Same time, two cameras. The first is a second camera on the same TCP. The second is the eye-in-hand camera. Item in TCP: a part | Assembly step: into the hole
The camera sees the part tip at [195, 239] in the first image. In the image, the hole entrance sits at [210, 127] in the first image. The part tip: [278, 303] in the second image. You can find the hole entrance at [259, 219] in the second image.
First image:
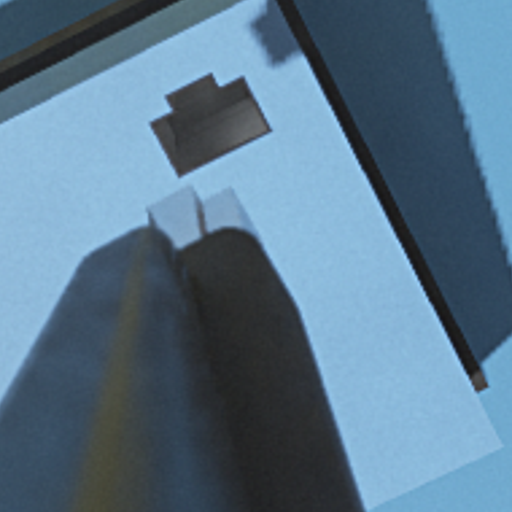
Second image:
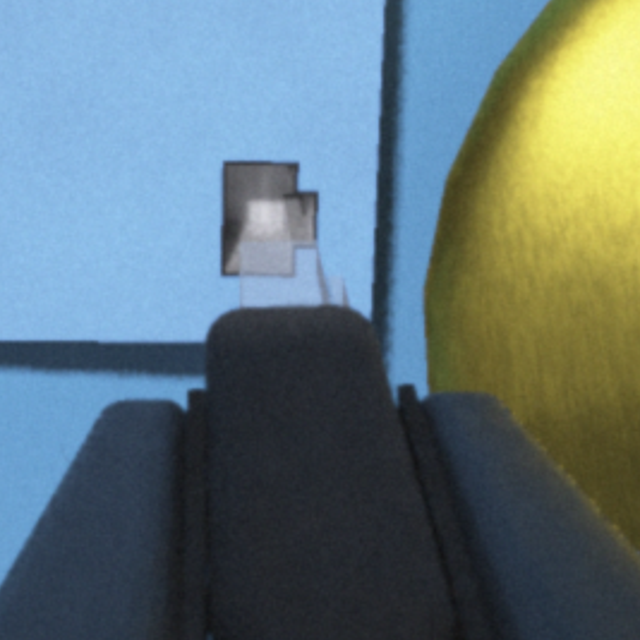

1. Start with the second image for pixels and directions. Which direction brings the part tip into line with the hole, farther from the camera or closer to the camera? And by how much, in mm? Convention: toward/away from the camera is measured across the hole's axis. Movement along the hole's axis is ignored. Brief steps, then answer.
The second image: tip at [278, 303], hole at [259, 219]
The first image: tip at [195, 239], hole at [210, 127]
Let g be the gap along the axis, d the offset away from the second image's camera, and s the offset to the right in the second image
s ≈ 0.8 mm
In the second image it looks 7.2 mm out along the axis: 0.37 g + 0.93 d - 0.01 s = 7.2
In the first image it looks 10.4 mm out along the axis: 0.32 g - 0.35 d - 0.88 s = 10.4
Solving: g = 30.1 mm, d = -4.2 mm
Final answer: Farther, 4.2 mm
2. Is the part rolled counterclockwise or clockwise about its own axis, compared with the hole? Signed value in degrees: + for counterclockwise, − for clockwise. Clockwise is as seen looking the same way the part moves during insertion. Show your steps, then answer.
Across its tip, its midline runs from [227, 304] to [329, 302]
Matched to the hole, that would run from [227, 302] to [329, 304]
So it's rolled about 2° counterclockwise
Final answer: 2
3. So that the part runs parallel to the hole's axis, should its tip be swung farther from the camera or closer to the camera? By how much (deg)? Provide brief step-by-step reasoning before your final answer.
If it were straight, the part would be seen about 25° from end-on
It's seen about 25° from end-on
Its rear end leans 25 - 25 = 0°
Final answer: 0°
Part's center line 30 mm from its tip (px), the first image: [222, 402]
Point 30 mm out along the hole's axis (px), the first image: [234, 222]
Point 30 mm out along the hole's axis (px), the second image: [275, 350]
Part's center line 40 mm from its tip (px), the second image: [320, 604]
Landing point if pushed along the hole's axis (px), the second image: [261, 182]
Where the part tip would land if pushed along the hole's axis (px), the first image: [179, 141]
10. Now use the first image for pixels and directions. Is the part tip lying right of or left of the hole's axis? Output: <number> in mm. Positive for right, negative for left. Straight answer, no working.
-4.1
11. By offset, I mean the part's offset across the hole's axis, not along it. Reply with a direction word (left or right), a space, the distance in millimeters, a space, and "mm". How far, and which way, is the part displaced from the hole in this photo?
left 4.1 mm
